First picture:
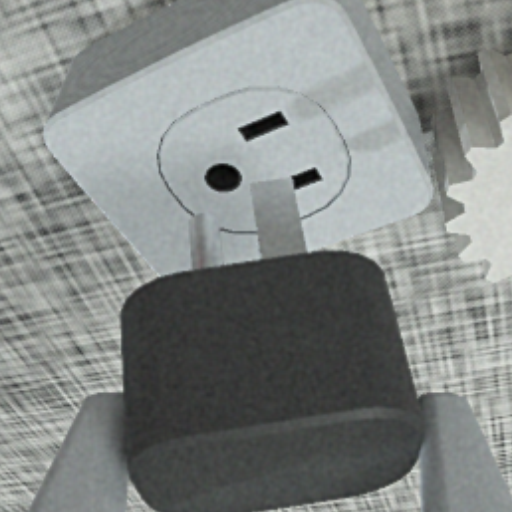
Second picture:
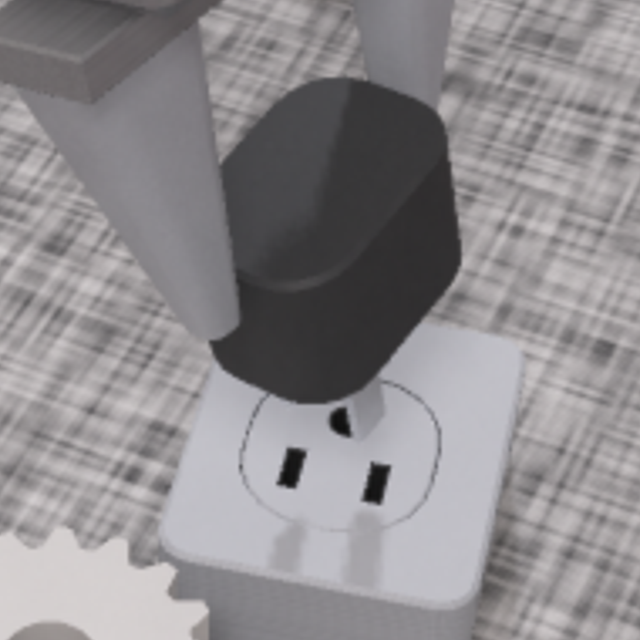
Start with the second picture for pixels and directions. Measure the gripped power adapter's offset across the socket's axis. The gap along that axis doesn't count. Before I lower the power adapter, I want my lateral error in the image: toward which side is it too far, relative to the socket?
The right.
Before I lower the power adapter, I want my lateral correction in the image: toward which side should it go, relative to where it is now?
The left.
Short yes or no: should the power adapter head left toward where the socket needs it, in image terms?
Yes
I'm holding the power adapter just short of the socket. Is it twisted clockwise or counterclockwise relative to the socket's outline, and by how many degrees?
Clockwise, 23 degrees.
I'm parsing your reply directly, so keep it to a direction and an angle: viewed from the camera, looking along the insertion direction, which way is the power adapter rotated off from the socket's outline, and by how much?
clockwise 23°
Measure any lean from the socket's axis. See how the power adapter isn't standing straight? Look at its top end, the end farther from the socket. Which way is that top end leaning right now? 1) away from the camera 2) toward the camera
2
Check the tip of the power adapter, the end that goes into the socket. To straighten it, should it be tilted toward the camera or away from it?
Toward the camera
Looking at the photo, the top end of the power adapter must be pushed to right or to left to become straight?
right
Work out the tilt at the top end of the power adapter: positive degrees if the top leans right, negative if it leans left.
-10°
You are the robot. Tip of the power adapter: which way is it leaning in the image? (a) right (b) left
a
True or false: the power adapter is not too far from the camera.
False
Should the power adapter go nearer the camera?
Yes
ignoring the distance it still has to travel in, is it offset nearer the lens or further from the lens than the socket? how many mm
further from the lens, 1 mm
